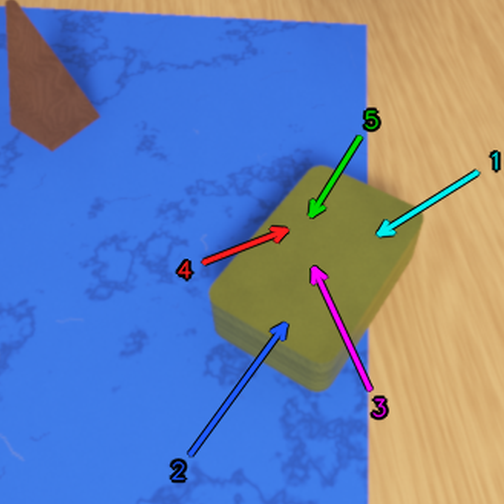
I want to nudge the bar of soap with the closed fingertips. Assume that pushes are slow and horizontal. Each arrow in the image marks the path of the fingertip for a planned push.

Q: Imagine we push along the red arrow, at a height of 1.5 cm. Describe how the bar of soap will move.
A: It slides, and turns clockwise by about 15° (seen from above).
